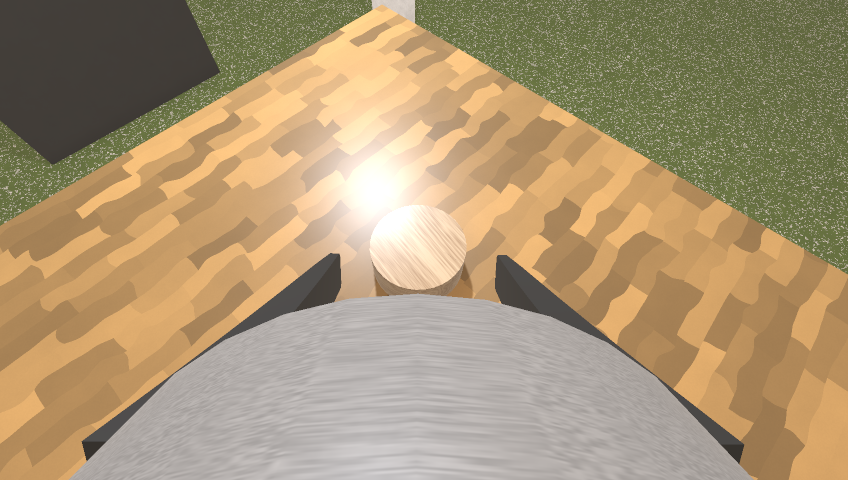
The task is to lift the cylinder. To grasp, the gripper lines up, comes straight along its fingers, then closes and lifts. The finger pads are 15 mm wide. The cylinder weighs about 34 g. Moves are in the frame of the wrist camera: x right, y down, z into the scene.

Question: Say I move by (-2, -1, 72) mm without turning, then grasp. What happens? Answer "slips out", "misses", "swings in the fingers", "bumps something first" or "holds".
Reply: holds

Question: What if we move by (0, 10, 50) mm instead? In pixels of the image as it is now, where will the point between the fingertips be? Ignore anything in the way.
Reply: (419, 282)

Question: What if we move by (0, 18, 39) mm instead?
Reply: (419, 300)
